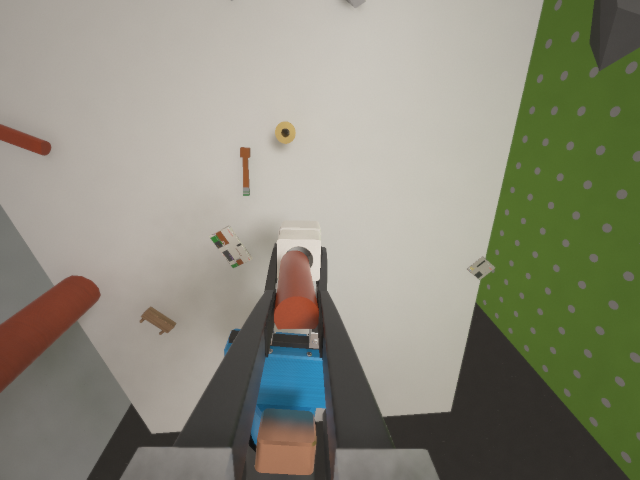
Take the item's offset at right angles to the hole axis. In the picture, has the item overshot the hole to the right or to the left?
It has overshot to the left.

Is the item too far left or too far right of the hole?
left

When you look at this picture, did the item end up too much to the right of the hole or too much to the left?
left

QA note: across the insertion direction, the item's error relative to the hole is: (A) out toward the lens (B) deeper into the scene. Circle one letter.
B

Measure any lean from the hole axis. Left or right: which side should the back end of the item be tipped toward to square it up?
Left

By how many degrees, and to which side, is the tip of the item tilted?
3° to the left

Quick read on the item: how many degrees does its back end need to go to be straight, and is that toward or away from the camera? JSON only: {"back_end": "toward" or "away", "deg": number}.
{"back_end": "away", "deg": 2}

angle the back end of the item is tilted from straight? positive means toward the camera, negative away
+2°

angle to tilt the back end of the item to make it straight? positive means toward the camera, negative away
-2°
